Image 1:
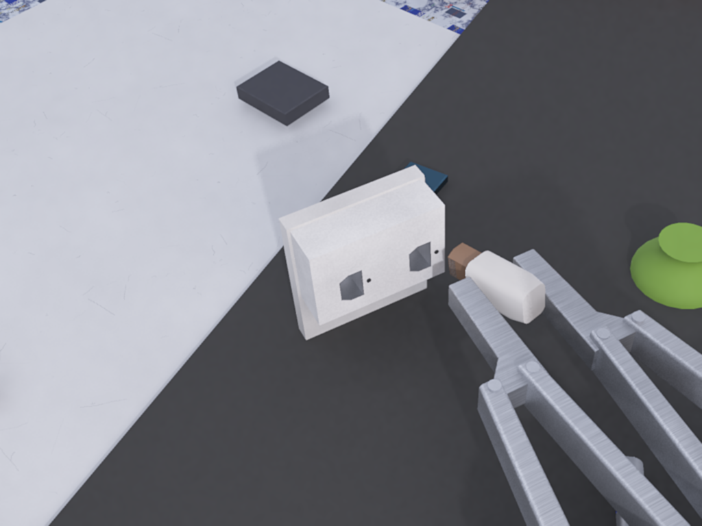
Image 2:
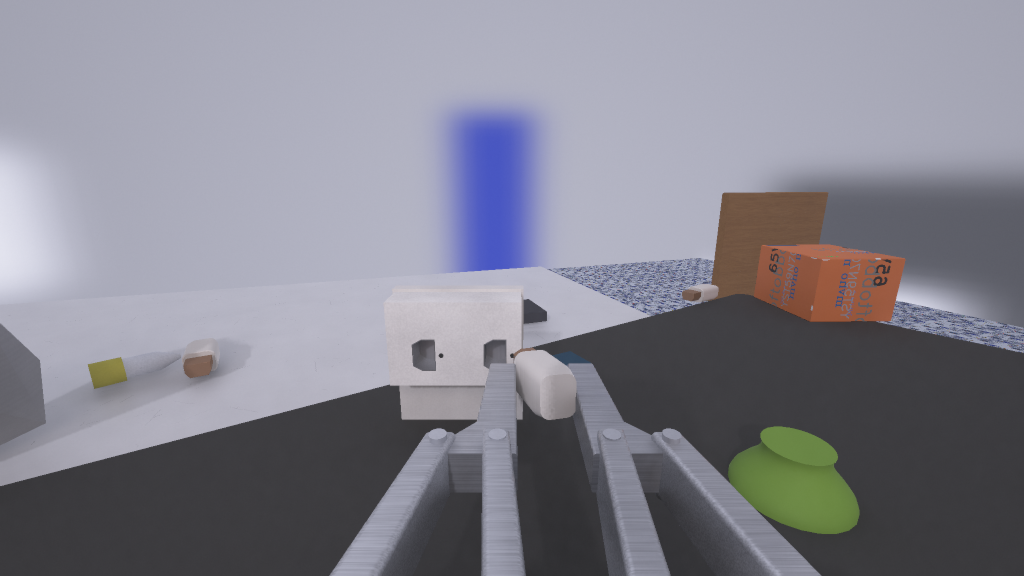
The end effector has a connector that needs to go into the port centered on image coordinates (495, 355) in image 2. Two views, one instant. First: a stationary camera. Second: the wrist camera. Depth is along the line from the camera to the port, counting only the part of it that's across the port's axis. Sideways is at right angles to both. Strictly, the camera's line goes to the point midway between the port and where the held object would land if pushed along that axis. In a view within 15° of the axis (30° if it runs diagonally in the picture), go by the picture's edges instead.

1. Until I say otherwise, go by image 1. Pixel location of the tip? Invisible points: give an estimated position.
(455,260)
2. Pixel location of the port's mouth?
(420,258)
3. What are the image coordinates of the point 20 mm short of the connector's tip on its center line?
(494,281)
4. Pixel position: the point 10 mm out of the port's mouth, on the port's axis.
(433,274)
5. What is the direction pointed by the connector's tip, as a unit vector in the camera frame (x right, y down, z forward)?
[-0.64, -0.40, 0.65]
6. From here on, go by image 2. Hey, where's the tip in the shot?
(523,363)
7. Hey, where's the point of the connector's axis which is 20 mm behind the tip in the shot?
(538,378)
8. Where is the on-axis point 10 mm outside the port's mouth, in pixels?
(494,365)
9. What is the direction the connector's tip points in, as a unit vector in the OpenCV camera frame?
[-0.26, -0.10, 0.96]
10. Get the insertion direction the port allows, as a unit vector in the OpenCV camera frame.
[0.00, -0.25, 0.97]
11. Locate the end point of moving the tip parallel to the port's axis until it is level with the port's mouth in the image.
(522,355)
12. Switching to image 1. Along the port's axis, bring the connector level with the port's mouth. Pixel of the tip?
(445,247)
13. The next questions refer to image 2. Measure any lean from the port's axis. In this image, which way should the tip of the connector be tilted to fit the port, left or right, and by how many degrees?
Right, 15 degrees
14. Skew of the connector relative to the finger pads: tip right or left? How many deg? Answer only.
15° left
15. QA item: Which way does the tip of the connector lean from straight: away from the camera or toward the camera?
The tip leans 9° away from the camera.
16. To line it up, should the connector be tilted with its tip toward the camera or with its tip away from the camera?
Tilt it 9° with its tip toward the camera.
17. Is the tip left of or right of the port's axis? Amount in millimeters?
11.6 mm right
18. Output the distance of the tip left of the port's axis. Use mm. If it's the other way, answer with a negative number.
-11.6
